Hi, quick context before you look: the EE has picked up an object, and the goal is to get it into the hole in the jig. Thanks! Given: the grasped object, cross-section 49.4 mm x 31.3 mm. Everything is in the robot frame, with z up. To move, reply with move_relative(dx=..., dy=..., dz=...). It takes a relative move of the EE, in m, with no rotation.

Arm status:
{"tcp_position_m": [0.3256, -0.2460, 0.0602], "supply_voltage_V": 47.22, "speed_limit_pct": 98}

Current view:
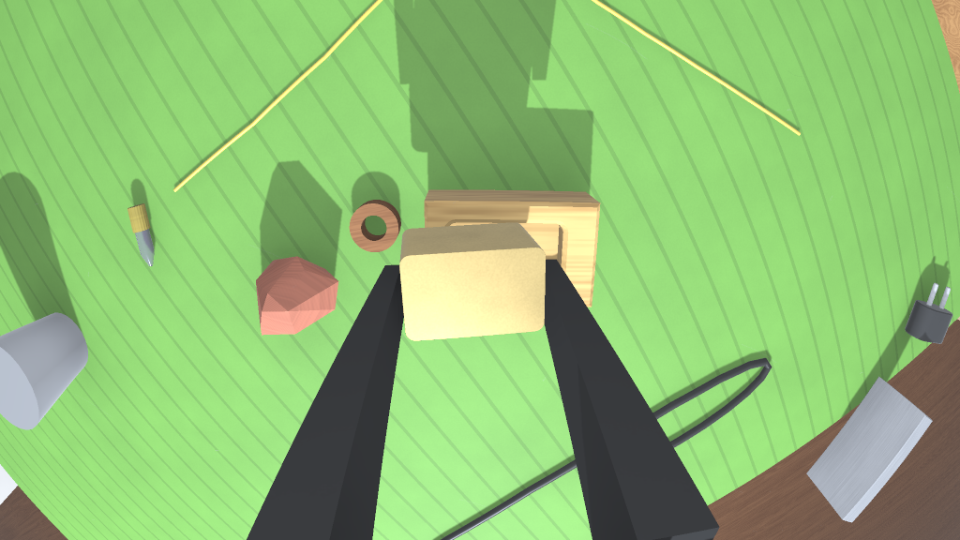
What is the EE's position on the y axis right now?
-0.2460 m

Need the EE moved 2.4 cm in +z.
move_relative(dx=0.0000, dy=0.0000, dz=0.0240)
